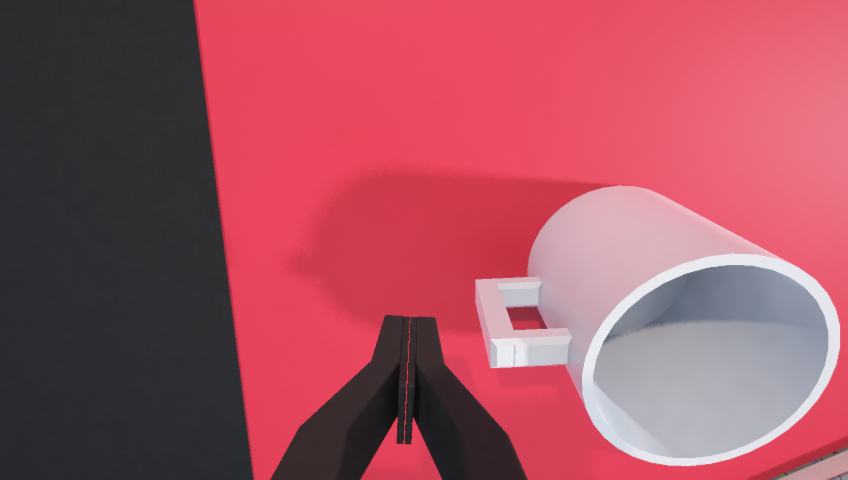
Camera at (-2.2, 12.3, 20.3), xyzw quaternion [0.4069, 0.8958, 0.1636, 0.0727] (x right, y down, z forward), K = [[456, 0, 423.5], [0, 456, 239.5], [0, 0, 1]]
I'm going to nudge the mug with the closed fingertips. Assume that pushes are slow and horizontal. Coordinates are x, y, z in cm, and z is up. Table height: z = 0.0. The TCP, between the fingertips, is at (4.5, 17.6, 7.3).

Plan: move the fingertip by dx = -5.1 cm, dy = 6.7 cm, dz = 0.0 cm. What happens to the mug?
It slides along with almost no turn.

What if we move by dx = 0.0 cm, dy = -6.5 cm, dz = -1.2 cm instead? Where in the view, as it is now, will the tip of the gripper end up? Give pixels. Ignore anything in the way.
(257, 209)

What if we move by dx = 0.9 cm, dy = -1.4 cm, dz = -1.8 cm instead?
(367, 308)

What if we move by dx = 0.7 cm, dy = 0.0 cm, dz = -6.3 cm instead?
(402, 276)

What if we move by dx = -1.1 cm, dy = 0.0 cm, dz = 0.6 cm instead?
(431, 330)

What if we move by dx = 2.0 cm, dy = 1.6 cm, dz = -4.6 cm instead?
(409, 334)

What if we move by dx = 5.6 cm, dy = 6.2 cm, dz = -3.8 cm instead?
(434, 445)

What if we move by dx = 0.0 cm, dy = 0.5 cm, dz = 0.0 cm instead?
(419, 350)
